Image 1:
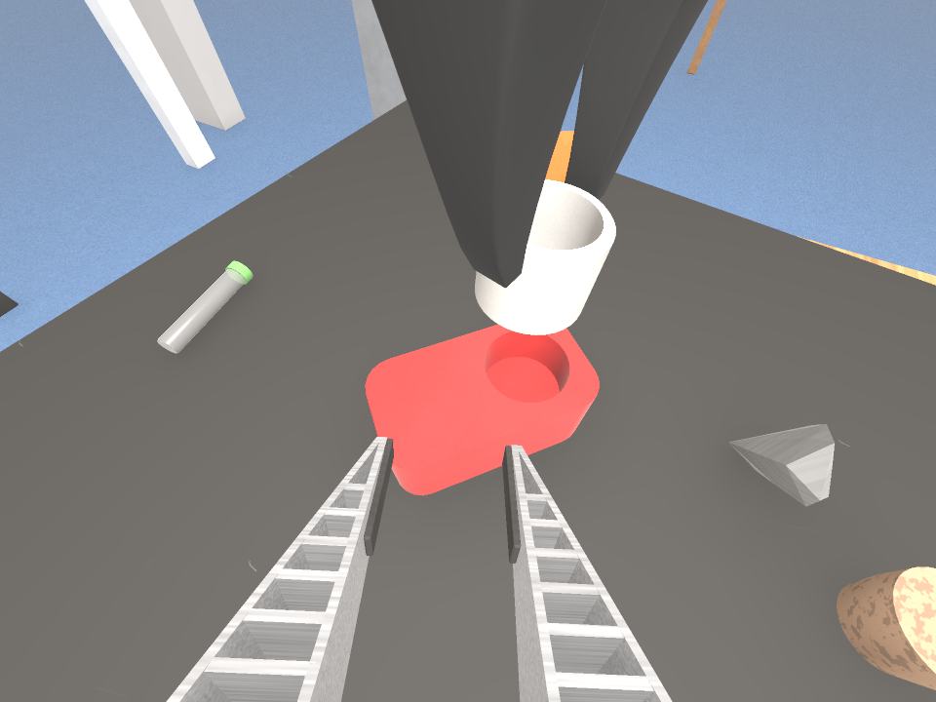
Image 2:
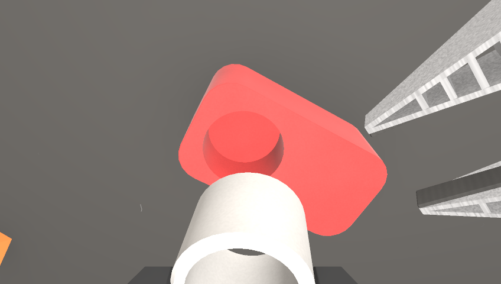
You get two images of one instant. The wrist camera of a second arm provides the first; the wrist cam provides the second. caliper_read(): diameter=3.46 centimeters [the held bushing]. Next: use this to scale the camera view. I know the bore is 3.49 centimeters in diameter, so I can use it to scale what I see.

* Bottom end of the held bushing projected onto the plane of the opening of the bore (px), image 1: (514, 362)
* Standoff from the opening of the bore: 42.8 mm
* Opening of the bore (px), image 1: (527, 364)
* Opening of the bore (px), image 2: (243, 149)
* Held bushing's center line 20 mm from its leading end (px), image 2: (244, 268)
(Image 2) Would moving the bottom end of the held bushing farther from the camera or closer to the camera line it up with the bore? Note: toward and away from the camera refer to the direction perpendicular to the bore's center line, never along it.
Closer
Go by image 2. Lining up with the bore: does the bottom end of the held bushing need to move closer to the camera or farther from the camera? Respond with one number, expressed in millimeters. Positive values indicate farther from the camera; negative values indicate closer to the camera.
-4.2
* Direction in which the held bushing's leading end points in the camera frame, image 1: [-0.07, 0.58, 0.81]
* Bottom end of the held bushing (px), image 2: (249, 221)
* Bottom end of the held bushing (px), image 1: (528, 291)
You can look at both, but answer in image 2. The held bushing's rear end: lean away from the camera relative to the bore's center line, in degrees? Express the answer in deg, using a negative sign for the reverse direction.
-1
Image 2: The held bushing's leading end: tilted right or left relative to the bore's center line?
Right
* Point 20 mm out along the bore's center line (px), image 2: (242, 173)
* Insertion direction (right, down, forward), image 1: [-0.01, 0.55, 0.83]
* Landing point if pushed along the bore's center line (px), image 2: (250, 158)
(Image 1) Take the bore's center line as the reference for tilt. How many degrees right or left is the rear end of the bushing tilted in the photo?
3° right.
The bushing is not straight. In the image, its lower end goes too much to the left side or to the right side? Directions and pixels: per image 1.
left
